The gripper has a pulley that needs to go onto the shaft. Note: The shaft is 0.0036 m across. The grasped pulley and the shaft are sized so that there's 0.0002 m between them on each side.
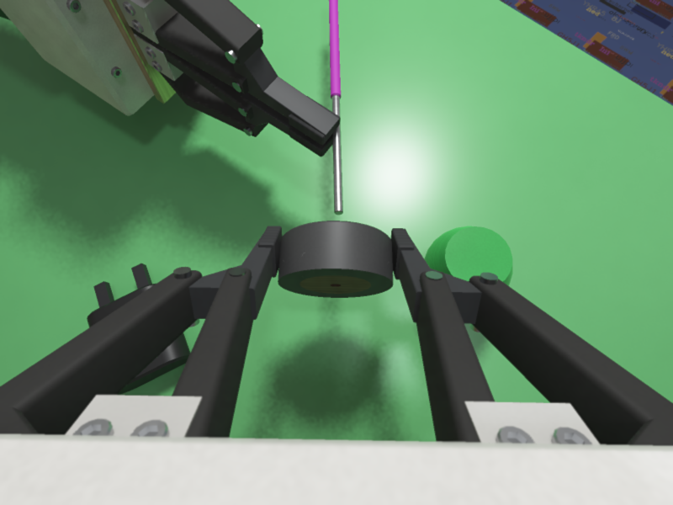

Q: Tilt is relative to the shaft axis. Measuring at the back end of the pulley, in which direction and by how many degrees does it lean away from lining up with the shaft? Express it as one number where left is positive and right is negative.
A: +2°
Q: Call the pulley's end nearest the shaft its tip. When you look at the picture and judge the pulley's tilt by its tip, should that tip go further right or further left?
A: The tip should go further left.
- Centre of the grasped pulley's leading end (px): [336, 242]
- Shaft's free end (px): [338, 213]
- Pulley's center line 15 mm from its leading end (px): [335, 280]
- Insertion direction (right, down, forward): [-0.02, -0.94, 0.35]
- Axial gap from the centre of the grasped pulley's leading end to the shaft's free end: 12.4 mm
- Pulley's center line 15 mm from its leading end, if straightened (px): [337, 280]
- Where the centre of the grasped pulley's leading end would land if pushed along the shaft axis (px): [335, 213]
